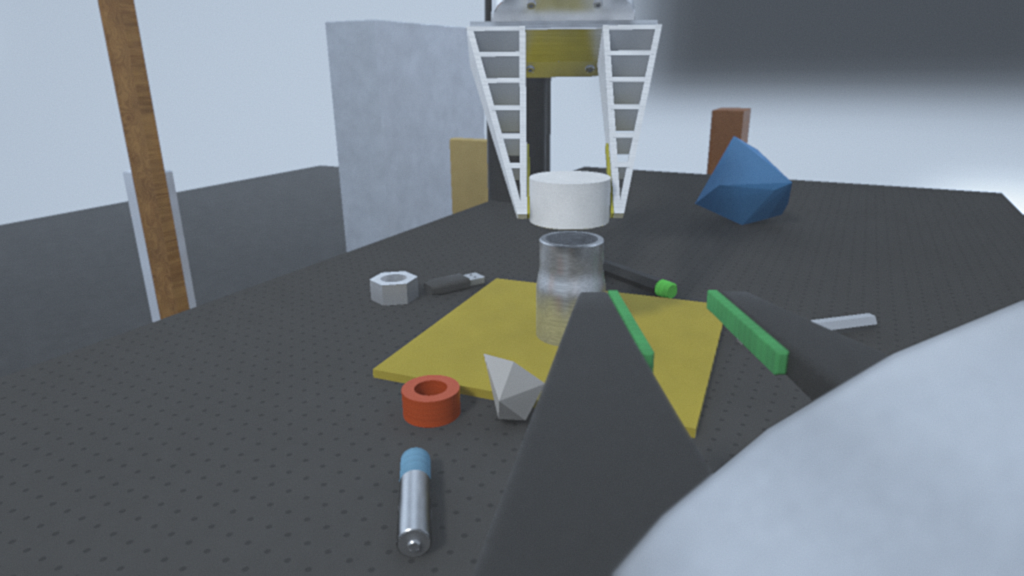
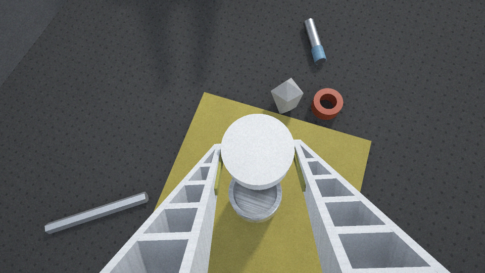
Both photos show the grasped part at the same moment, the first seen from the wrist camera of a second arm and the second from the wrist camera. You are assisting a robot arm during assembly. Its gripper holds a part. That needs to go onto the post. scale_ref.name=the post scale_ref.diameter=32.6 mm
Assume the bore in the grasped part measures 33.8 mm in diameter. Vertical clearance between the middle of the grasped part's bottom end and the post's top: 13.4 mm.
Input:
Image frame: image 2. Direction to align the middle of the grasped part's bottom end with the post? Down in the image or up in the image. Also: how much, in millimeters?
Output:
down, 18 mm

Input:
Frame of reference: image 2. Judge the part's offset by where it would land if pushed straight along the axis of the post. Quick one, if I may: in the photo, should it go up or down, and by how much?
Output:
Down, 18 mm
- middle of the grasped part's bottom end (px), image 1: (569, 220)
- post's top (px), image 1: (571, 238)
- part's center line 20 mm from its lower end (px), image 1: (569, 178)
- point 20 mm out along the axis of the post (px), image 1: (572, 199)
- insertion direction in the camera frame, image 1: [0.01, 0.95, 0.32]
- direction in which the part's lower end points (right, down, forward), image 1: [0.01, 0.95, 0.32]
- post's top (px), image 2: (255, 191)
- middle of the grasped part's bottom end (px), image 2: (257, 157)
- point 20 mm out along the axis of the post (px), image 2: (254, 187)
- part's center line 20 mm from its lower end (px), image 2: (257, 148)
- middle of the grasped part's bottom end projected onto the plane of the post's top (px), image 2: (258, 162)
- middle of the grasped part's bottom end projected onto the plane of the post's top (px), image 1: (568, 247)
